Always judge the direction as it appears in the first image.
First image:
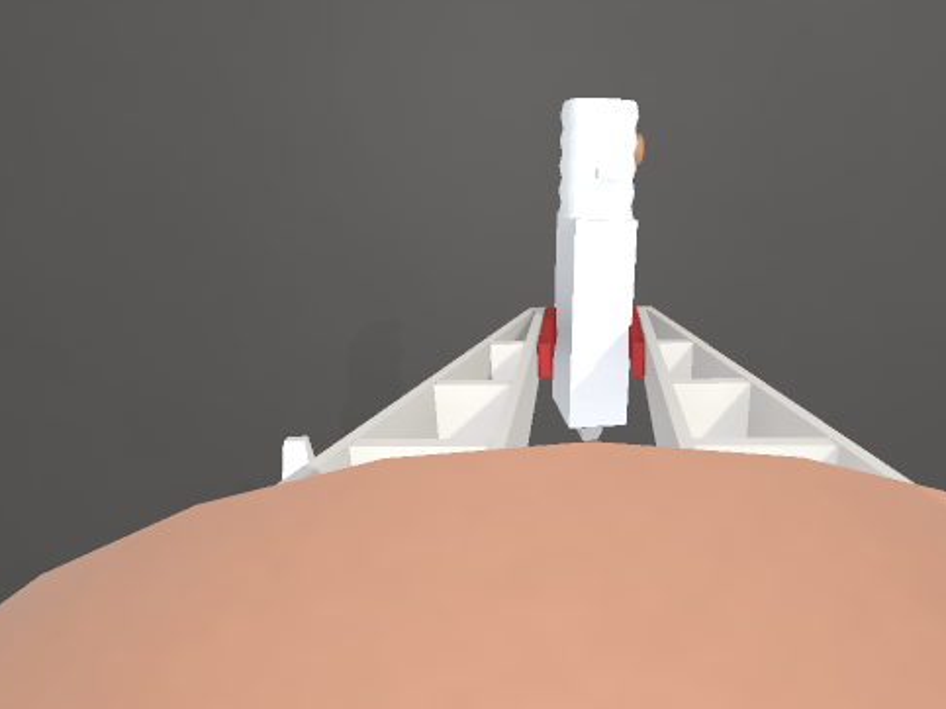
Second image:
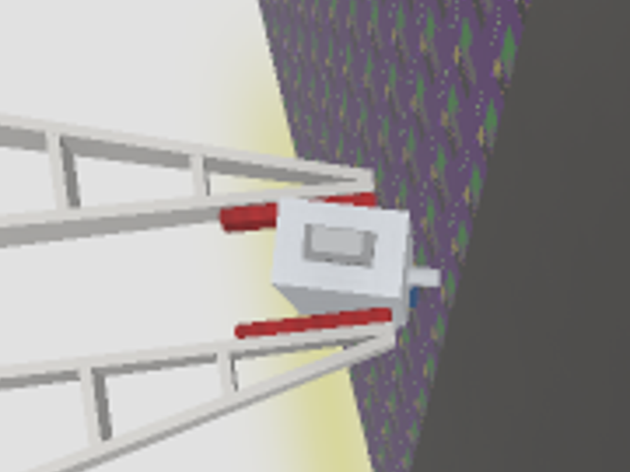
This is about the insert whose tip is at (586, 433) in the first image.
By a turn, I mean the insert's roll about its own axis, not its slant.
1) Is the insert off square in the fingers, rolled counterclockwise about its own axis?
Yes

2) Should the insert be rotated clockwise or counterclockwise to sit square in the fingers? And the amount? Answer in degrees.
14 deg clockwise
